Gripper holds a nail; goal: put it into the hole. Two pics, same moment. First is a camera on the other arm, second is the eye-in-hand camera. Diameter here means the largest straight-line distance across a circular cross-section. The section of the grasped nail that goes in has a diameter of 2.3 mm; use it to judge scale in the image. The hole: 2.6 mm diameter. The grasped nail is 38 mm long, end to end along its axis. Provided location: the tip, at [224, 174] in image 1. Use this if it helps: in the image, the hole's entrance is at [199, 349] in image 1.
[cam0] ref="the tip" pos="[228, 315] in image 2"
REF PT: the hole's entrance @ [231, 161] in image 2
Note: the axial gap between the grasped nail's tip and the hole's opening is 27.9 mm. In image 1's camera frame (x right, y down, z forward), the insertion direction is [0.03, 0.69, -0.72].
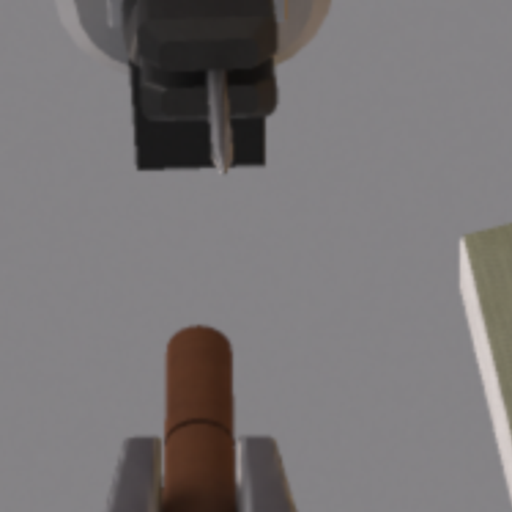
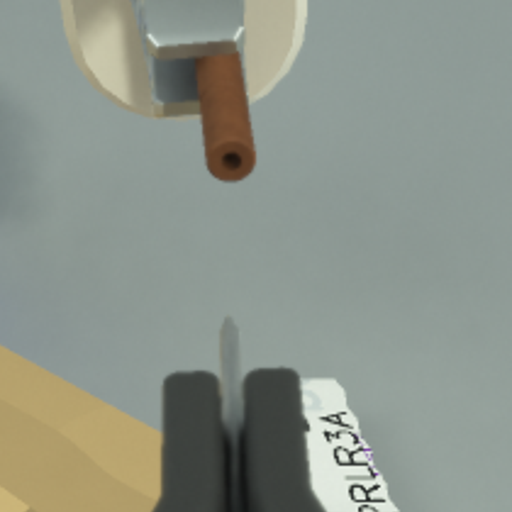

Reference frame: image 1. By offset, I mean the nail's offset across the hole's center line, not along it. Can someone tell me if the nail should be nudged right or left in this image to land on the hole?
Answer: It should be nudged left.
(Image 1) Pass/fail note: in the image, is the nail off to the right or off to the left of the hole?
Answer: Off to the right
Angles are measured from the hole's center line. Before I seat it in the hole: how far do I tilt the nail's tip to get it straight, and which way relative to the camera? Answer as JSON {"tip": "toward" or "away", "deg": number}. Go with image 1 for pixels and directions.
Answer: {"tip": "toward", "deg": 3}
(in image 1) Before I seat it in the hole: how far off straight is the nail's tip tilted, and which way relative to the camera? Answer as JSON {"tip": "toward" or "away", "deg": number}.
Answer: {"tip": "away", "deg": 3}
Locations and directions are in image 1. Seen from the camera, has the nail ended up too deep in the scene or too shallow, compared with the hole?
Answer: Too shallow
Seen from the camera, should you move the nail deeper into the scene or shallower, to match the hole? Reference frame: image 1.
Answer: Deeper
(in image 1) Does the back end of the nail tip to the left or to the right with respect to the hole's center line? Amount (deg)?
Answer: 2° left
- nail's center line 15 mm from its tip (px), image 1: [218, 100]
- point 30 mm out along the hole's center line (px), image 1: [198, 183]
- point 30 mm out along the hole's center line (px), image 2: [250, 303]
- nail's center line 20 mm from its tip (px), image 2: [233, 428]
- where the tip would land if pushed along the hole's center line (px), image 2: [213, 183]
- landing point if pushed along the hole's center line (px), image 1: [228, 328]
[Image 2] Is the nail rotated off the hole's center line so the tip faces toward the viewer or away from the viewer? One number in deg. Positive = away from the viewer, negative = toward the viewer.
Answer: 2
